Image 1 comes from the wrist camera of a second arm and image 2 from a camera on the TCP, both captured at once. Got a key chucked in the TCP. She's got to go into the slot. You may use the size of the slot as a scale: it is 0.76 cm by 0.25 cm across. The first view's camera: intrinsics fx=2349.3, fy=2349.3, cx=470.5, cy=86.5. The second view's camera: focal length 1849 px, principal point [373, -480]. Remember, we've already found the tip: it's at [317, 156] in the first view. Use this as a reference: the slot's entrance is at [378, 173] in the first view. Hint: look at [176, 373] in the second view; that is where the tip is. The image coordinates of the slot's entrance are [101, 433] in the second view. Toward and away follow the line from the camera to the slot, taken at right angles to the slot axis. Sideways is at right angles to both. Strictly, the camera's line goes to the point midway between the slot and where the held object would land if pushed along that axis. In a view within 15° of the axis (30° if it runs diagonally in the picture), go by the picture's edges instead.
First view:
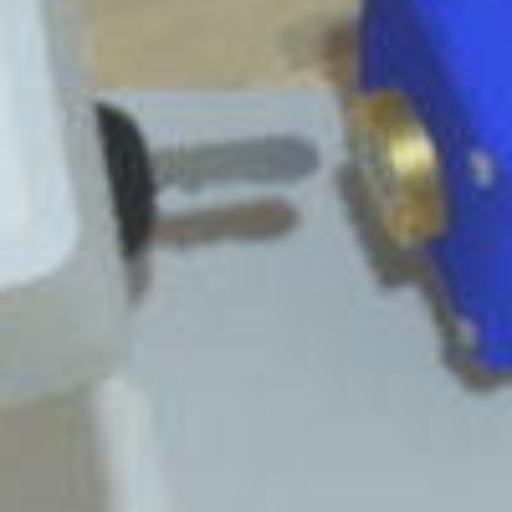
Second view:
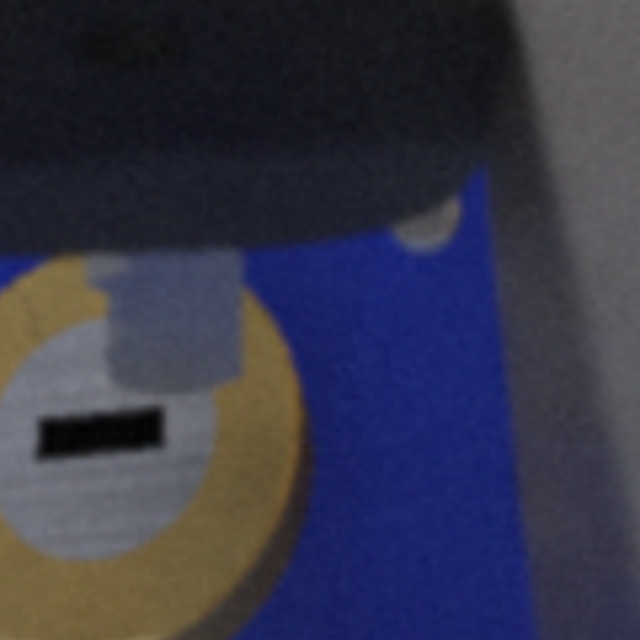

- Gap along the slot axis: 7.4 mm
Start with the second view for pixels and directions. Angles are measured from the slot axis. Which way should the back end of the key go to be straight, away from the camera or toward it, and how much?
Away from the camera, 11 degrees.
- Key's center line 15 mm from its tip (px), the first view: [215, 168]
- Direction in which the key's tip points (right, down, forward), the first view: [0.96, -0.10, 0.27]
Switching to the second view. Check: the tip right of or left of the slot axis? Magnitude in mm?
5.0 mm right
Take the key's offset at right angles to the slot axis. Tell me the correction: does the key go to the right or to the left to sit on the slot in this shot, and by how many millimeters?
To the left, 5.0 millimeters
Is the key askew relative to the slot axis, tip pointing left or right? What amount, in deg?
4° left
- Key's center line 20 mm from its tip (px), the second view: [161, 249]
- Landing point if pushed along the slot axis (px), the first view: [364, 141]
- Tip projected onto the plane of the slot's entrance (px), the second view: [200, 426]
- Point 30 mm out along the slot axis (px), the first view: [182, 238]
